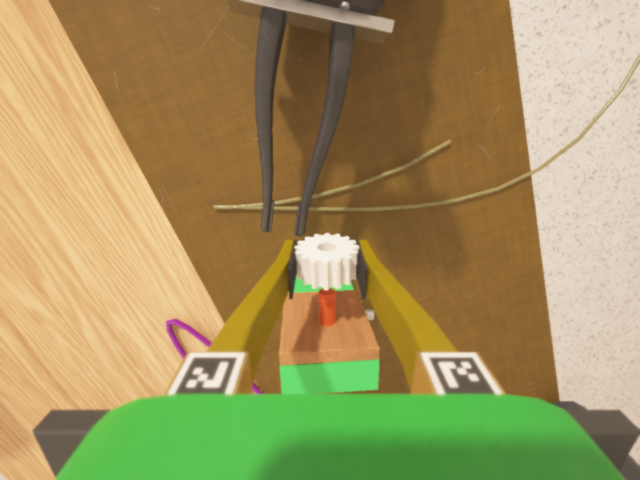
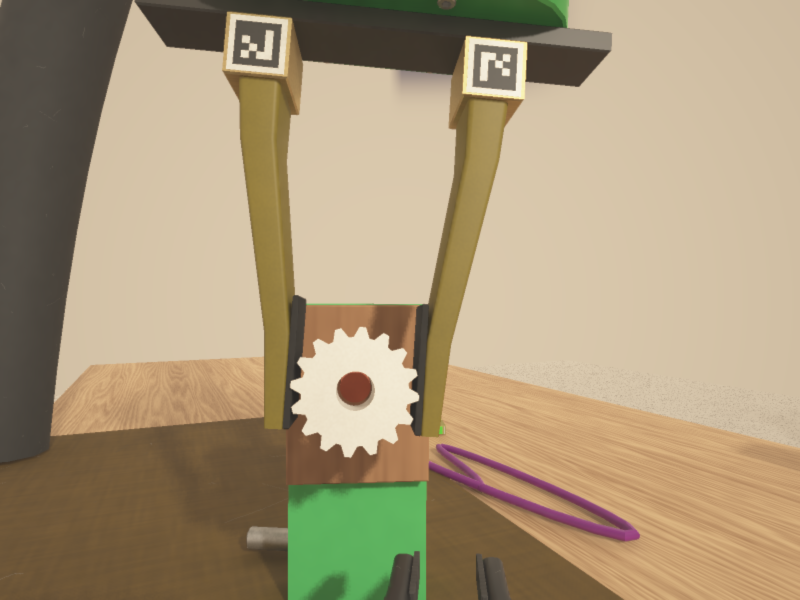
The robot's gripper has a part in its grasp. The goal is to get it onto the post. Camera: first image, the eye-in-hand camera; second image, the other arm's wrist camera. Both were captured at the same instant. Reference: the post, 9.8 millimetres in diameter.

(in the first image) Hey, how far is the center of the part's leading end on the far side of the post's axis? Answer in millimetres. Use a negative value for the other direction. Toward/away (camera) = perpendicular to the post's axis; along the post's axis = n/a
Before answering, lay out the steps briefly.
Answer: Leading end at (327, 272), post at (327, 291)
Gap along the axis ≈ 13.1 mm
Pushed straight on, it lands at (327, 293)
Its miss has a component of 1.9 px toward the camera
Scale that way ≈ 0.84 px/mm
Offset = 1.9 / 0.84 = 2.3 mm
=> -2.3
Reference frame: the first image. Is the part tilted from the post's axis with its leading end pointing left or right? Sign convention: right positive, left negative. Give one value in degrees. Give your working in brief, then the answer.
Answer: Leading end at (327, 272)
10 mm back along its center line: (326, 256)
If it were straight, that would be at (326, 255)
The difference has a component of 0.1 px left
At about 1.85 px/mm, that's 0.1 / 1.85 = 0.1 mm
Its rear end leans asin(0.1 / 10) = 1° that way, so its leading end points right
=> 1
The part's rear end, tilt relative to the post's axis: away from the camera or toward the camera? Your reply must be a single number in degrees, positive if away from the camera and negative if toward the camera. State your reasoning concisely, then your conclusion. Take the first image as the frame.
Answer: If it were straight, the part would be seen about 66° from end-on
It's seen about 58° from end-on
Its rear end leans 66 - 58 = 8° toward the camera, so its leading end points away from the camera
=> -8
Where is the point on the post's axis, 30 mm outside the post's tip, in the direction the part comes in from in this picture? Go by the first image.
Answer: (326, 241)
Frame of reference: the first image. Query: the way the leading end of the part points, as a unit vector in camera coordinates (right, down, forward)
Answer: [0.03, 0.90, 0.44]
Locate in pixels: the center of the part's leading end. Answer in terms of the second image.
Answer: (354, 388)
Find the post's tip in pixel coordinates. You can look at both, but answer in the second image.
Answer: (355, 387)
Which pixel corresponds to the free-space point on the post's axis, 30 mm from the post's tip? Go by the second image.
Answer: (354, 408)
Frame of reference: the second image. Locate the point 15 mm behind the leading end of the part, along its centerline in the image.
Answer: (355, 390)
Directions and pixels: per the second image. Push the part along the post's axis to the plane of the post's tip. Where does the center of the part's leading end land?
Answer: (354, 380)
